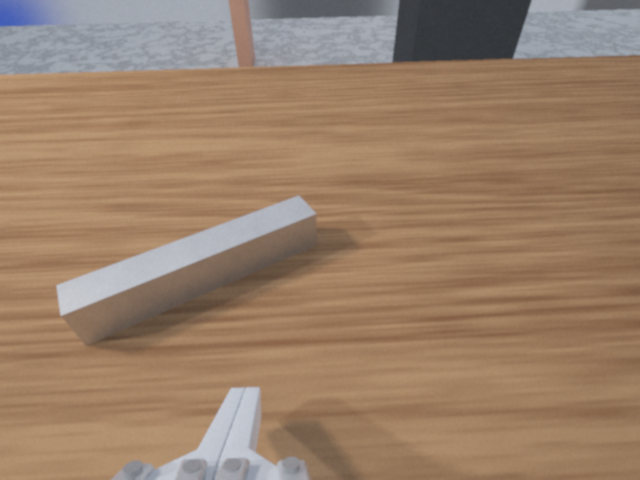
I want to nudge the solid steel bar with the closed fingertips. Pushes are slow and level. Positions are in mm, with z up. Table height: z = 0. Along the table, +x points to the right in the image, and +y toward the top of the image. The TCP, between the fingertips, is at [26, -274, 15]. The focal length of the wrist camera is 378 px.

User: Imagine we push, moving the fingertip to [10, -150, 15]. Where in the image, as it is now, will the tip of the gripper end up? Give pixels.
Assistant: [249, 201]

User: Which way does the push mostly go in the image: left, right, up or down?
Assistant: up

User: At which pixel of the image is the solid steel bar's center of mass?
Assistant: [203, 262]

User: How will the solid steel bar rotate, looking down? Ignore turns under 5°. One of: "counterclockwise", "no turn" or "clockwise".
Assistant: counterclockwise

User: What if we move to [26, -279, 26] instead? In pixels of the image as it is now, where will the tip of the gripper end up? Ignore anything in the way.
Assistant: [239, 404]

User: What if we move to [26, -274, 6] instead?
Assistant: [249, 412]

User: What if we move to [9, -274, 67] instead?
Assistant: [161, 323]

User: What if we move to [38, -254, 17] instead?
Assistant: [281, 353]
